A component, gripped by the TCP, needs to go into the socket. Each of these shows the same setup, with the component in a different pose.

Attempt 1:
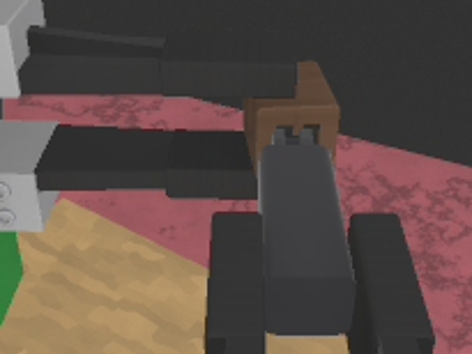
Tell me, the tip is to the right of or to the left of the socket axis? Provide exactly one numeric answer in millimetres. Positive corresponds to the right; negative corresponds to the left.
-1

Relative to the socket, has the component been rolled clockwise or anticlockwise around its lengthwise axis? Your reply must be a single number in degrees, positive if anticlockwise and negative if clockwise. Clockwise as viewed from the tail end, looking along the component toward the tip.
0
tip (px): [290, 144]
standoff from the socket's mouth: 1 mm

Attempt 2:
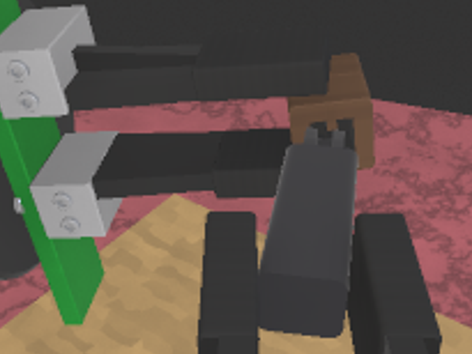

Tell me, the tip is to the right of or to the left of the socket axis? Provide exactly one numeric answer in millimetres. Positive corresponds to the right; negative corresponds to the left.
-2

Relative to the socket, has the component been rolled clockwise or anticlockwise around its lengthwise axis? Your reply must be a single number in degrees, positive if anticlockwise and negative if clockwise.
-9
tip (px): [324, 145]
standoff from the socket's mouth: 2 mm

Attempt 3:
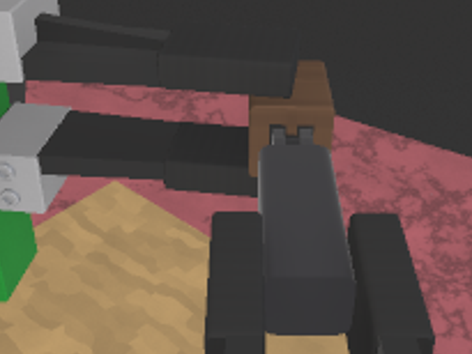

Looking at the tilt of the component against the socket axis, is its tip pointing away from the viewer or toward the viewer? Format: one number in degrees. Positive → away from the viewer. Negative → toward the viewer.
0

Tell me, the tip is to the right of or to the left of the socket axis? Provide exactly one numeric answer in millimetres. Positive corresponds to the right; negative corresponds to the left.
0

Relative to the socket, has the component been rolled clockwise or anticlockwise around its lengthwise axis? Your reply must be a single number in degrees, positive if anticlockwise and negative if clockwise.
0
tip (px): [290, 144]
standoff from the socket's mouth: 0 mm

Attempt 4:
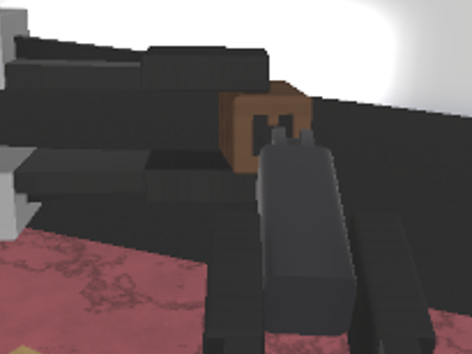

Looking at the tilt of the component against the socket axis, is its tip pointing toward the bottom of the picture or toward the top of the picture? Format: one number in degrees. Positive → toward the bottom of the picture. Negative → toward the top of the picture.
-17

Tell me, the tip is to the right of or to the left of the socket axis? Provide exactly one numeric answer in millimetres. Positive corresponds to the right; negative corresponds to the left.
2

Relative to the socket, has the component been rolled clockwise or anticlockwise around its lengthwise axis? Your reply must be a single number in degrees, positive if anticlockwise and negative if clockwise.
-1
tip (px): [290, 144]
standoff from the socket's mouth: 9 mm

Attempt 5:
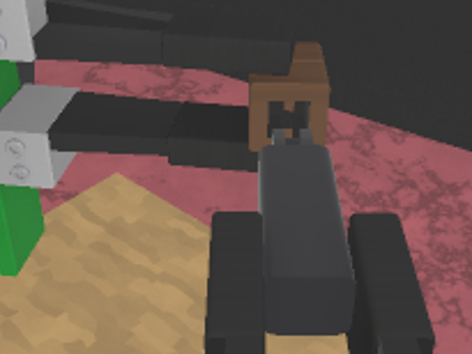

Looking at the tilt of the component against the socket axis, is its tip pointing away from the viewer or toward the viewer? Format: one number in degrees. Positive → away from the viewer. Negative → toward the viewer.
0

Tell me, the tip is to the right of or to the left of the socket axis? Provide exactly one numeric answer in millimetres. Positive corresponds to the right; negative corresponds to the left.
0

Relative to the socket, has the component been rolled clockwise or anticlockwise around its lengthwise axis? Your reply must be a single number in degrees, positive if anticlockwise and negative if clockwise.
0
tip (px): [290, 144]
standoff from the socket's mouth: 11 mm

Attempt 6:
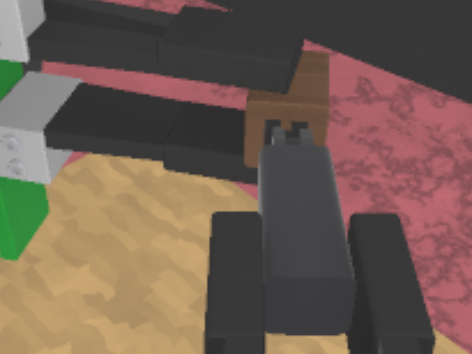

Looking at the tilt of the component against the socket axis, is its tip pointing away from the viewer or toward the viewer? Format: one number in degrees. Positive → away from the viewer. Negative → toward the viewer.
5

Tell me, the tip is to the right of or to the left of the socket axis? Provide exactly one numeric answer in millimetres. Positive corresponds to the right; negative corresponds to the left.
1

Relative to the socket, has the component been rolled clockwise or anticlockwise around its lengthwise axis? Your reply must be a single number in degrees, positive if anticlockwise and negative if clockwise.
0
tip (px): [290, 144]
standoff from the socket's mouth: 2 mm

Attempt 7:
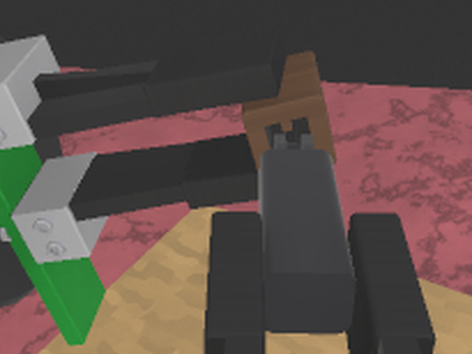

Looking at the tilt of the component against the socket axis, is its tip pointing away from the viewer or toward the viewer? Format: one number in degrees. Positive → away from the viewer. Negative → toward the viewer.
2

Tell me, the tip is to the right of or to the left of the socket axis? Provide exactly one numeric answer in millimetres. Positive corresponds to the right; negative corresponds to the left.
0

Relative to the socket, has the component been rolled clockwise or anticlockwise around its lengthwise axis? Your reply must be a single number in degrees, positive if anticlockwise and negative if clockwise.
-16
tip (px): [292, 150]
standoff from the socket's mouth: 2 mm

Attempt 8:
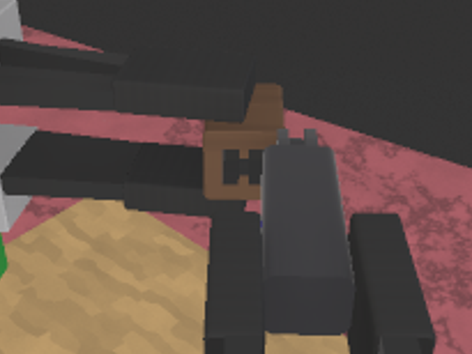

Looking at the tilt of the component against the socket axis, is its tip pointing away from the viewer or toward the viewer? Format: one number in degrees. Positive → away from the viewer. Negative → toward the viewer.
0

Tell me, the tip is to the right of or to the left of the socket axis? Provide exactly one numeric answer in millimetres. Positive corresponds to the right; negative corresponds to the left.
12

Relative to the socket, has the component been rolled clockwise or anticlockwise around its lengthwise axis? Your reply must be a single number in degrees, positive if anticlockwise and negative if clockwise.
0
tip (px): [295, 144]
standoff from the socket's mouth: 0 mm
